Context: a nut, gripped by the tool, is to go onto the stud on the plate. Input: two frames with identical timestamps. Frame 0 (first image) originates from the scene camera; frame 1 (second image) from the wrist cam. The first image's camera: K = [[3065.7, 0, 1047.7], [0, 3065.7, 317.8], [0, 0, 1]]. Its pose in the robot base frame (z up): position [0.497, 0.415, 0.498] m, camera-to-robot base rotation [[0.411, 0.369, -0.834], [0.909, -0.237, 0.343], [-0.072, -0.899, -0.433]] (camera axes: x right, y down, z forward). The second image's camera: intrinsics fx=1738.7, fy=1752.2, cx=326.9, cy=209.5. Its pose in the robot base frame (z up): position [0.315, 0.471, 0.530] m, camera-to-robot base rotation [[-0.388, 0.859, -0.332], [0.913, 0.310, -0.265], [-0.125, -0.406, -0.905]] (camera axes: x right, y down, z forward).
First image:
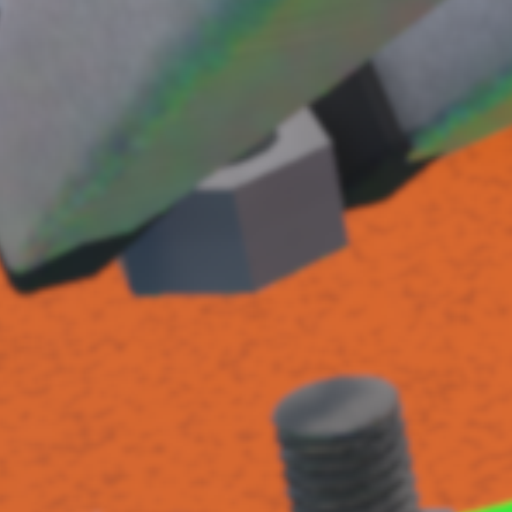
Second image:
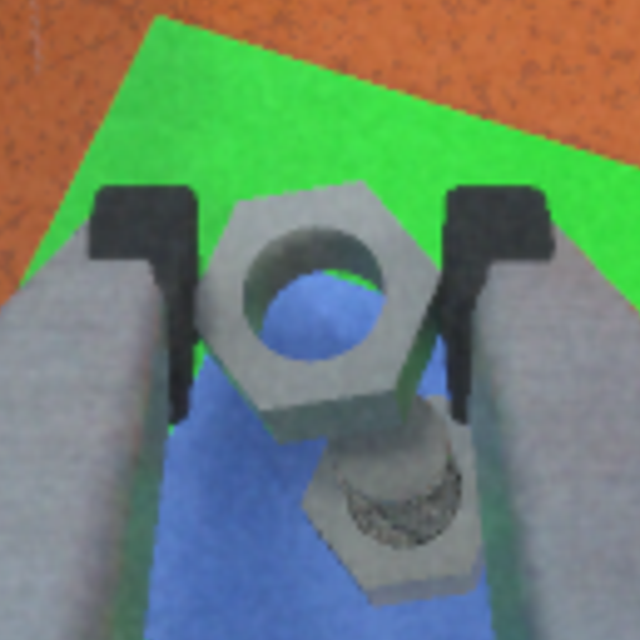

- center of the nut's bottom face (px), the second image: (327, 334)
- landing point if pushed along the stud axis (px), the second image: (347, 387)
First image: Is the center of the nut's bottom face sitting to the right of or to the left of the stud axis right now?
left
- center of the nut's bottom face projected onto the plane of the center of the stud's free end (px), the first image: (261, 401)
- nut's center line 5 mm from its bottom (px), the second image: (319, 310)
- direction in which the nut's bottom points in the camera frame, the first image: [0.07, 0.90, 0.43]
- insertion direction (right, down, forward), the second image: [0.12, 0.41, 0.91]
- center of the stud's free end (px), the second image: (389, 443)
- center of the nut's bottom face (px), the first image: (230, 251)
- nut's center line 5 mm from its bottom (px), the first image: (218, 189)
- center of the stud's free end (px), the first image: (335, 401)
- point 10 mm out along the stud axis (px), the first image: (312, 283)
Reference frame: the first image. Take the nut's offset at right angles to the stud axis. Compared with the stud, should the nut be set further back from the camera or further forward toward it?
Further forward
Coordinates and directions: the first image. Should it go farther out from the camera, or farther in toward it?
Farther in toward the camera, 2.5 mm.
